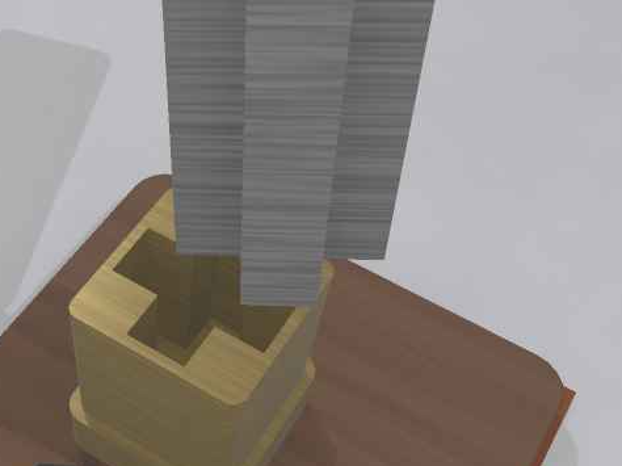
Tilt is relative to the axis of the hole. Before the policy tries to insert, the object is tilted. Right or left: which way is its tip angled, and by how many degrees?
Right, 5 degrees

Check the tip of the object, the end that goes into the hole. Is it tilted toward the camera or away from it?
Toward the camera

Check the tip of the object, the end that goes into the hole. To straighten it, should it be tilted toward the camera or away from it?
Away from it

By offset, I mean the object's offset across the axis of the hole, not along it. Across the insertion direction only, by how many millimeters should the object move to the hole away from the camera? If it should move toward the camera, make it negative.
+4.3 mm

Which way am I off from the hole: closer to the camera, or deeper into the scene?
Closer to the camera.

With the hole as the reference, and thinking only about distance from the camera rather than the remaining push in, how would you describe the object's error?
Closer to the camera than the target

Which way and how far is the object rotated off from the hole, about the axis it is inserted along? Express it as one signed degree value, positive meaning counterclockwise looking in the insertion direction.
+28°

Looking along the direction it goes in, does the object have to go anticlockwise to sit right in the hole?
No

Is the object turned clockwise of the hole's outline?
No.

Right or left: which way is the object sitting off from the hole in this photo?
right

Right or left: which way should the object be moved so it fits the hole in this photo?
left
